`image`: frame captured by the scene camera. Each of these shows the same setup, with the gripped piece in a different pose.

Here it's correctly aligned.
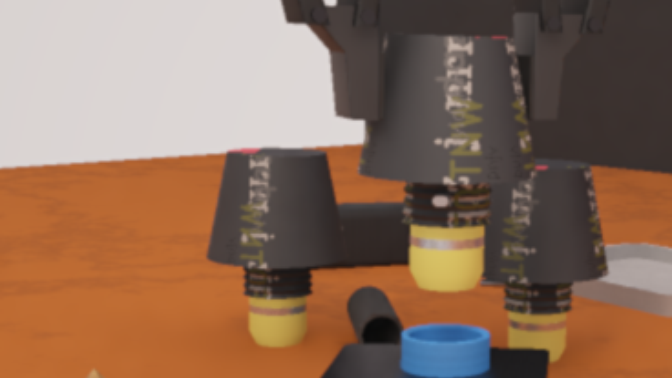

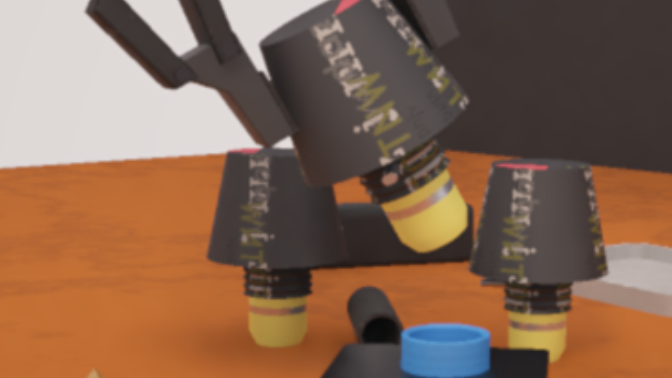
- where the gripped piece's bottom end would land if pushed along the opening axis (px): (439, 332)

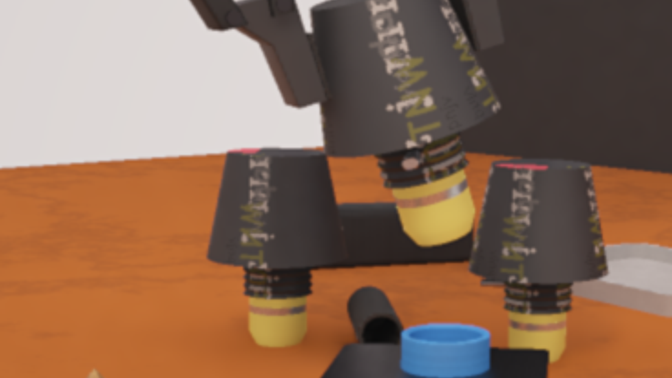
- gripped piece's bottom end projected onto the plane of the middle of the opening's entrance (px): (442, 331)

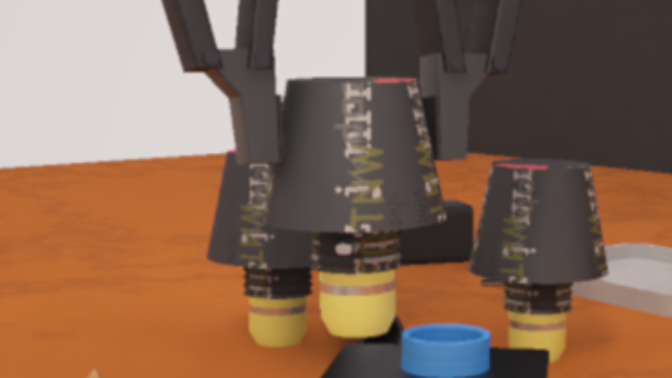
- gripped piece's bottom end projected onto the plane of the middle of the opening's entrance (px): (359, 335)

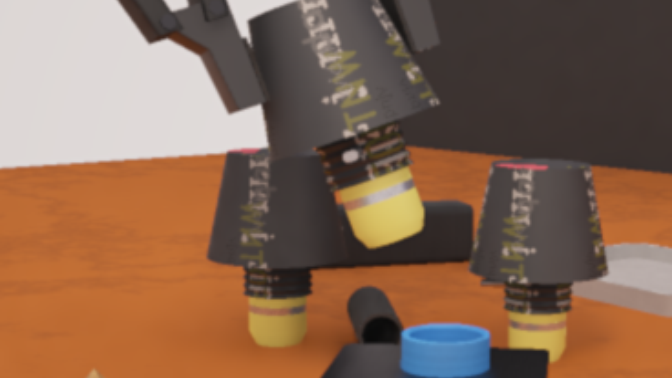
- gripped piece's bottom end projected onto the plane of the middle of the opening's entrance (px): (394, 328)

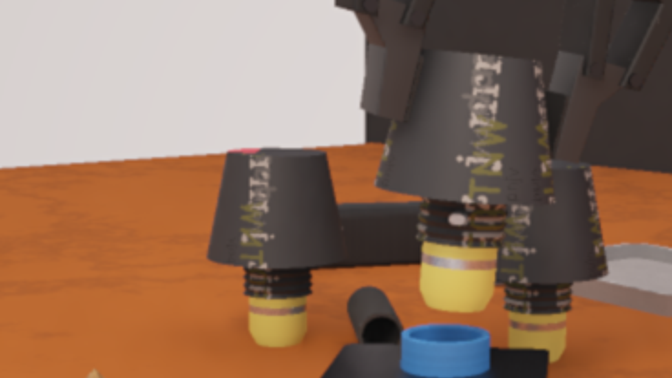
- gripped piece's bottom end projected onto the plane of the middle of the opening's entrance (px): (454, 338)

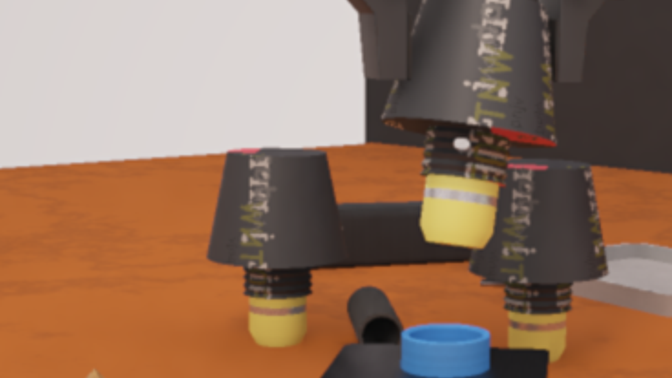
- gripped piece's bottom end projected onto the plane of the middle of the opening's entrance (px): (453, 331)

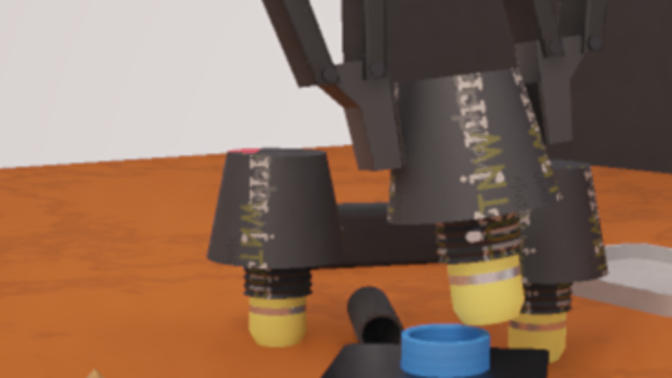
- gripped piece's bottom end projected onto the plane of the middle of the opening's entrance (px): (490, 331)
